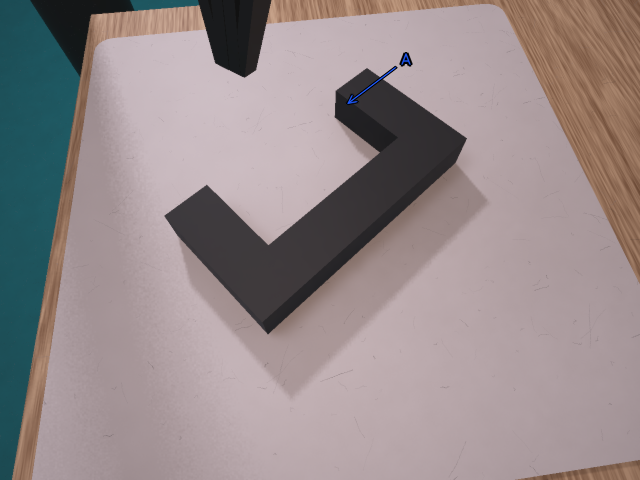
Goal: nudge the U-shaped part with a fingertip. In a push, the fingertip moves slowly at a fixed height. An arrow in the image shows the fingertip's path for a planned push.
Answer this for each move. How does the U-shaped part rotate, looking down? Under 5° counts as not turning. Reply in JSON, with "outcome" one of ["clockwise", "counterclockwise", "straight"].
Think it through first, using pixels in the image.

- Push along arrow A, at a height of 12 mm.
Center of mass: (334, 197)
Path: (395, 67) to (348, 103)
Looking along the push, its line passes 47 mm right of the center of mass.
Pushing on the right turns it counterclockwise.
Answer: {"outcome": "counterclockwise"}
